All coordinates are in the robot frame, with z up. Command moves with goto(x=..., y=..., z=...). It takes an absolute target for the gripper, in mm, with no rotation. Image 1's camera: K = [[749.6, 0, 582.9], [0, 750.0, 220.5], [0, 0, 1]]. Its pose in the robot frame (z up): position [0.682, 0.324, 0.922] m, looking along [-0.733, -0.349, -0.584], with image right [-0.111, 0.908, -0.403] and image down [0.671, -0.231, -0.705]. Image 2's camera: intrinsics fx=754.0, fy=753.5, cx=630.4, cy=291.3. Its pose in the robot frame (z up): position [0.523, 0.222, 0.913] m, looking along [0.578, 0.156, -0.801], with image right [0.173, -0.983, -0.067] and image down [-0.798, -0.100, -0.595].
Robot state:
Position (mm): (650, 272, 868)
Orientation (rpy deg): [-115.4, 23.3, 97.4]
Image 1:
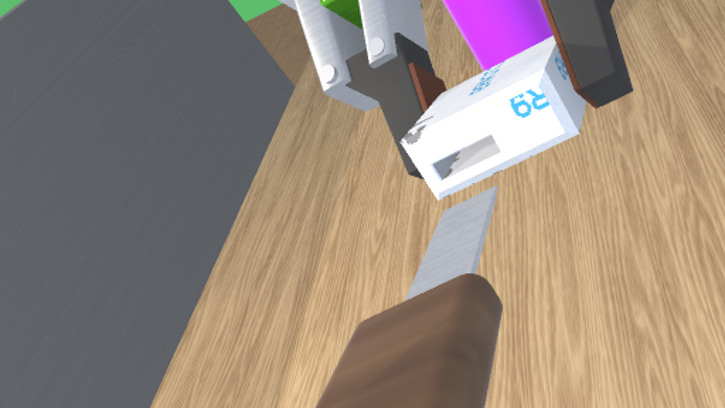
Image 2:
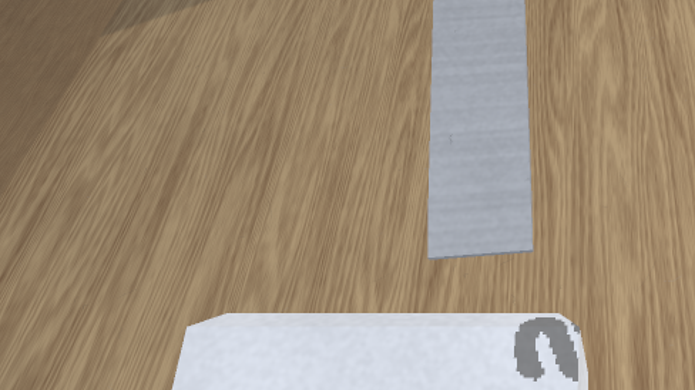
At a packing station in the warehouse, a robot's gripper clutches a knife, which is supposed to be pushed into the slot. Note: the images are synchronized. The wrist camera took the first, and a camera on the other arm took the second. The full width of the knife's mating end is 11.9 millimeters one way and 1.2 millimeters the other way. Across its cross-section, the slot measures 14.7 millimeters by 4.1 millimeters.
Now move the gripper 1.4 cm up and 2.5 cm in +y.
goto(x=650, y=297, z=882)

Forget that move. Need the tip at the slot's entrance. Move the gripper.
goto(x=638, y=269, z=870)
